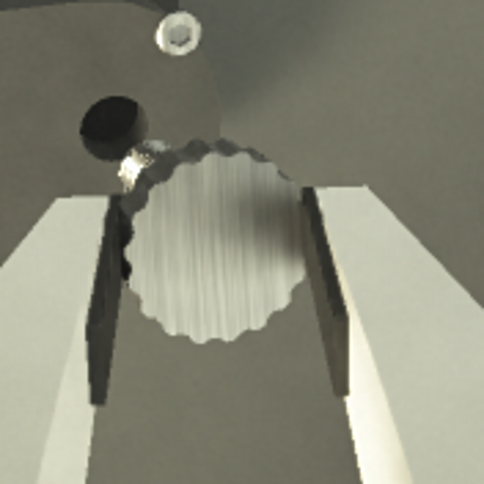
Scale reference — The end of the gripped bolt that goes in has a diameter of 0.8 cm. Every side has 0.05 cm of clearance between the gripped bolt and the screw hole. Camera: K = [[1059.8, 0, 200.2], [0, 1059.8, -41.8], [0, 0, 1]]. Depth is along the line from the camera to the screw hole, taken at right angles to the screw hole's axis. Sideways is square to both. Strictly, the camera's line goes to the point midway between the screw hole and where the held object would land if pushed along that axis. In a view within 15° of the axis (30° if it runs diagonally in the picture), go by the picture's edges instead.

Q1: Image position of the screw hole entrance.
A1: [114, 128]

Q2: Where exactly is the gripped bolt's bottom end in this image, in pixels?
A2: [150, 170]

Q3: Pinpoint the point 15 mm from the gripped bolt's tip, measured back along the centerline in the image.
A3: [184, 208]

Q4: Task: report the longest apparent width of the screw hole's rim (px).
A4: 70

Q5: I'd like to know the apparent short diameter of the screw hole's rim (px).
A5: 63

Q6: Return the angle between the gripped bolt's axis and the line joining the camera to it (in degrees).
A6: 21.8

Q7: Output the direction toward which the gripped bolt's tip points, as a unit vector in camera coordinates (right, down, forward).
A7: [-0.30, -0.09, 0.95]

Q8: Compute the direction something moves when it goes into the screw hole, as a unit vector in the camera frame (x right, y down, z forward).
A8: [-0.26, -0.20, 0.95]

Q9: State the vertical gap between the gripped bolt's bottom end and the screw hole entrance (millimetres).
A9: 10.8

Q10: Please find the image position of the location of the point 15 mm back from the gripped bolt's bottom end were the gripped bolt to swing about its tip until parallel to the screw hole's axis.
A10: [179, 223]

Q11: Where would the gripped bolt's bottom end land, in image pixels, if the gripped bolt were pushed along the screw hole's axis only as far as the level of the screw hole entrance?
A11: [132, 138]

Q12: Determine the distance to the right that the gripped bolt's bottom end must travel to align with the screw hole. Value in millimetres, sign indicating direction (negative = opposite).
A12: -1.5

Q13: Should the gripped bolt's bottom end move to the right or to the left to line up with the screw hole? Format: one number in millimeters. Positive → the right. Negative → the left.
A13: -1.5

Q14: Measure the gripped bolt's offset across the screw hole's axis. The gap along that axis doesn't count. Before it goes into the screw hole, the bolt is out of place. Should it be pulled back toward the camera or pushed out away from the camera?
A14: Pulled back

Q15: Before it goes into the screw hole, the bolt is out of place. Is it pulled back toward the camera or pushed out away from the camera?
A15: Pushed out

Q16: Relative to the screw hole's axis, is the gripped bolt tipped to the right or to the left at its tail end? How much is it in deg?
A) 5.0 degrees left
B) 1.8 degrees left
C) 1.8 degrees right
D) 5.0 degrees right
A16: D

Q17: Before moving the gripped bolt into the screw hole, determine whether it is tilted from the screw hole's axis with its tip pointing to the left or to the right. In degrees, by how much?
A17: 5.0 degrees left

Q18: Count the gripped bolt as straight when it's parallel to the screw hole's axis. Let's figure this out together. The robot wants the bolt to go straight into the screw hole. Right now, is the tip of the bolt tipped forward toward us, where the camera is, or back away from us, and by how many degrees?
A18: Back away from us, 4.8 degrees.

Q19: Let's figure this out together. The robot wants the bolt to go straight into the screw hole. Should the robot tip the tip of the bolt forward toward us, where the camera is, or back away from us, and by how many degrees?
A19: Forward toward us, 4.8 degrees.
